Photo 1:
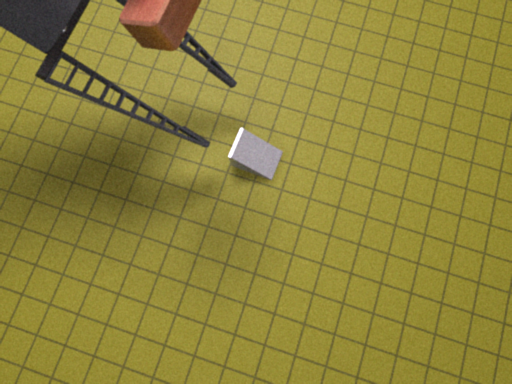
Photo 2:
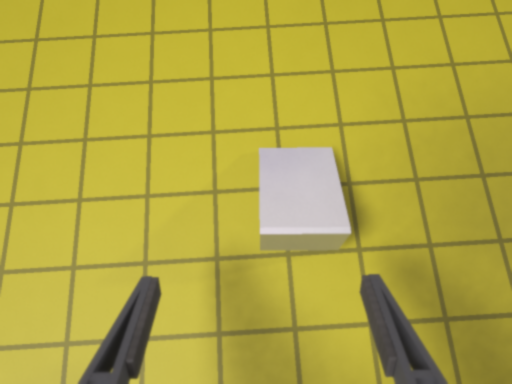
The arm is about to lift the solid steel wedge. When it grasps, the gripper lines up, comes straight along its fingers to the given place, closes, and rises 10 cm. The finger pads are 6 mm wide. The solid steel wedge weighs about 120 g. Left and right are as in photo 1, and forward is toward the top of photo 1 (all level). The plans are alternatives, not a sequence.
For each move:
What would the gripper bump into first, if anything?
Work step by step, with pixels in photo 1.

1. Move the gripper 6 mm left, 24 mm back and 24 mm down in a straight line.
Path of the gripper's tip: (221, 114) to (215, 151)
Height above the table: 36 mm to 13 mm
Nothing is in the way.
Answer: Nothing

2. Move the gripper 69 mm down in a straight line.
Path of the gripper's tip: (221, 114) to (227, 144)
Height above the table: 36 mm to -33 mm
After 34 mm, a finger hits the table at (234, 104).
Answer: The table

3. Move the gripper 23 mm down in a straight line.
Path of the gripper's tip: (221, 114) to (223, 125)
Height above the table: 36 mm to 13 mm
Nothing is in the way.
Answer: Nothing
